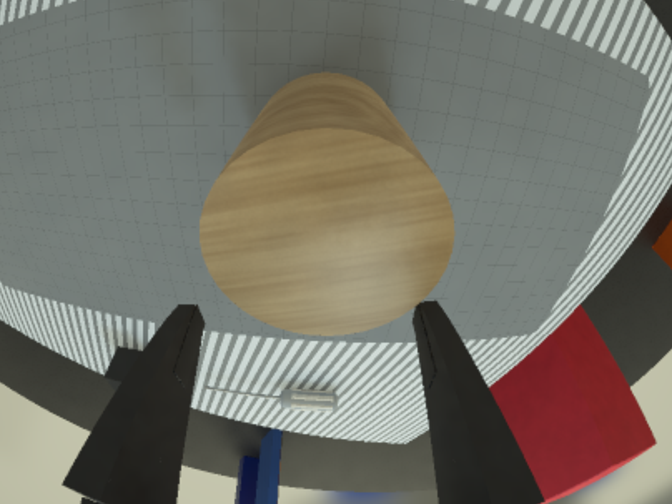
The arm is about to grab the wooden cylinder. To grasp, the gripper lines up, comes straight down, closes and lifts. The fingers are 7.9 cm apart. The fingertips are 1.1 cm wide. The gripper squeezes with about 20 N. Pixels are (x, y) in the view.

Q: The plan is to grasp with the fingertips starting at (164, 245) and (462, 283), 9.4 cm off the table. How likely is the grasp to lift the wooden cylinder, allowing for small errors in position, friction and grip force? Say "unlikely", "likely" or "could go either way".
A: unlikely
